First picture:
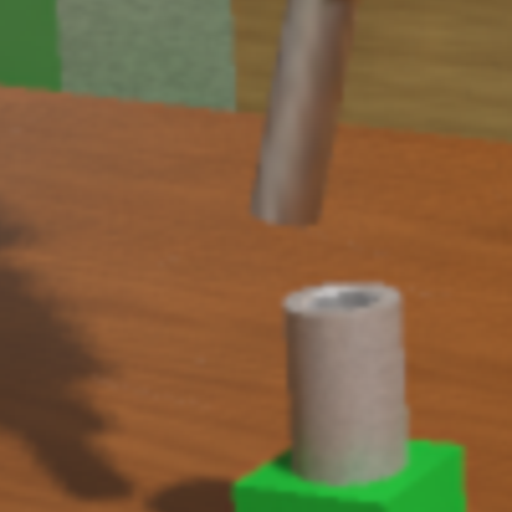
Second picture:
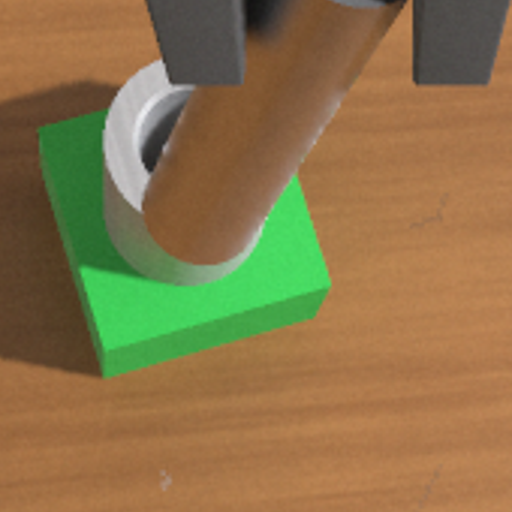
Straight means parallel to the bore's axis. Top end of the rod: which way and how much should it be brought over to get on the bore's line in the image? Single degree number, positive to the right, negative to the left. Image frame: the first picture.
-13°
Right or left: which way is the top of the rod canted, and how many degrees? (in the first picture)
Right, 13 degrees
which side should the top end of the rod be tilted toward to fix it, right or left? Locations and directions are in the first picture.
left
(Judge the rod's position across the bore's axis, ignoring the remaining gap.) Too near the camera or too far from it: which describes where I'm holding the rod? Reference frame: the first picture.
Too near the camera.
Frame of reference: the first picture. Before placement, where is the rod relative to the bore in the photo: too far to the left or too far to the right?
It's too far to the left.
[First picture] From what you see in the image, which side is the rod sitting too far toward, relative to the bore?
The left
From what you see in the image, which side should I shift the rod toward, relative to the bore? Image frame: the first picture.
The right
